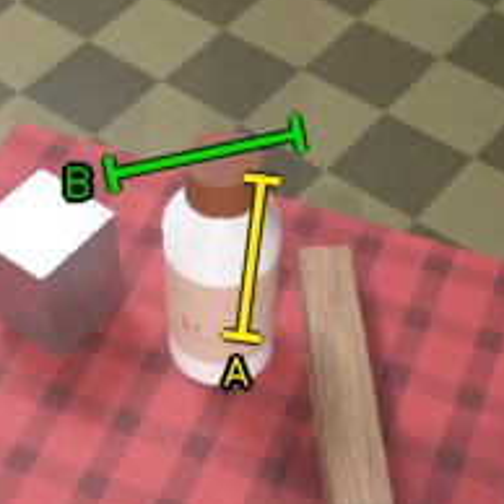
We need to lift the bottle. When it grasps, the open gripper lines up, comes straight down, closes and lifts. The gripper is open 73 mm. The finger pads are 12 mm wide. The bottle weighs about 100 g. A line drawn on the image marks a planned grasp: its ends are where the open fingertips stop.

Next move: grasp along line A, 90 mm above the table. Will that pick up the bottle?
No.
